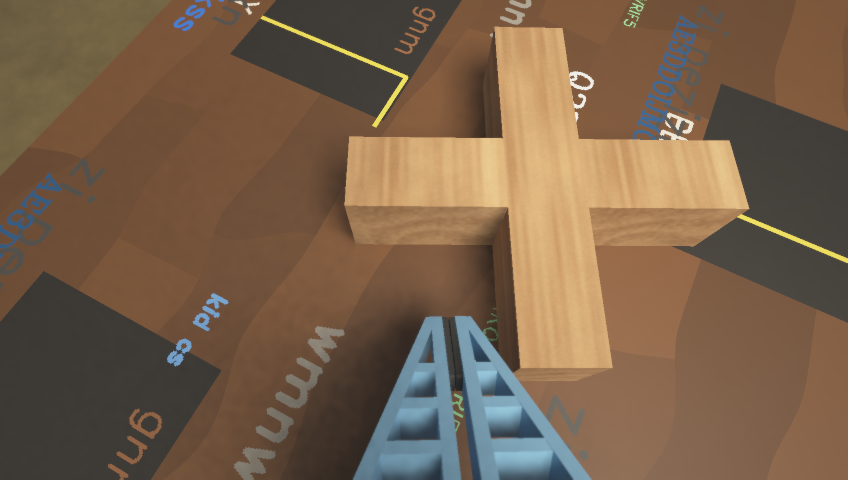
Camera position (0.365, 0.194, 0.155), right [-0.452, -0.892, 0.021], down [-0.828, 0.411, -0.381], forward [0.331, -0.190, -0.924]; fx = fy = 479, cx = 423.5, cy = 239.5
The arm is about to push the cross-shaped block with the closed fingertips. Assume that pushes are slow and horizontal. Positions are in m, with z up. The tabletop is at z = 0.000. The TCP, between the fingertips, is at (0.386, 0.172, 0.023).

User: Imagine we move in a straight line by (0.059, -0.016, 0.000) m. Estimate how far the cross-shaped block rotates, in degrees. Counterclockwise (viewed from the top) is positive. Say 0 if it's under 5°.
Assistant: -24
